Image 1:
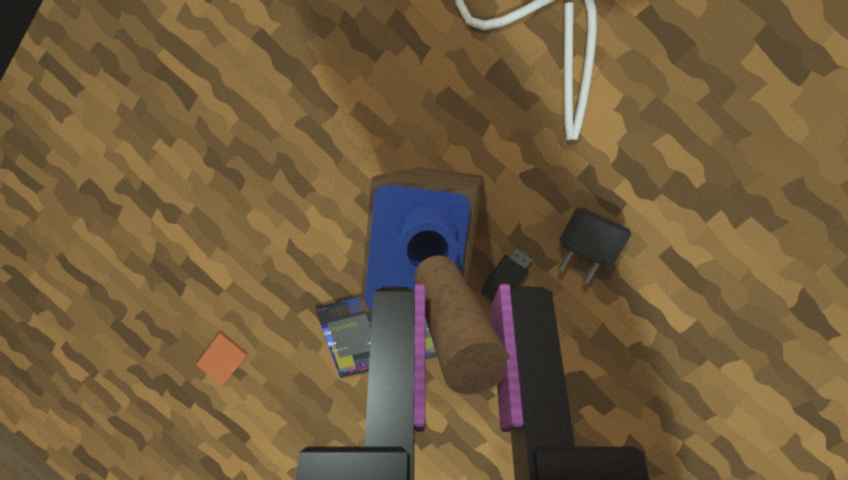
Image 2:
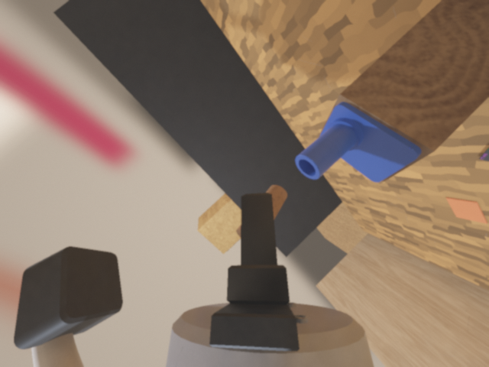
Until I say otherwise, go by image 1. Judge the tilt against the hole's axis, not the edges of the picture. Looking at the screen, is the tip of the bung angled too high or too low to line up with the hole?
Too high

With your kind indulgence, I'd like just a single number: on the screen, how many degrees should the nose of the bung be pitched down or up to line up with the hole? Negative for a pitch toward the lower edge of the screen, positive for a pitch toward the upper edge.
-16°

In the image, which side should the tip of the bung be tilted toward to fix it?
Right

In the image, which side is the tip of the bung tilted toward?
Left

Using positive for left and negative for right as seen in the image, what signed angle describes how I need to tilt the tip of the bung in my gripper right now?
-12°

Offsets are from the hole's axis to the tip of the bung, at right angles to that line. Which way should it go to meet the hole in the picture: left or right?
Left

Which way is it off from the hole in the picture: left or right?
Right

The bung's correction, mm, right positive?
-2 mm
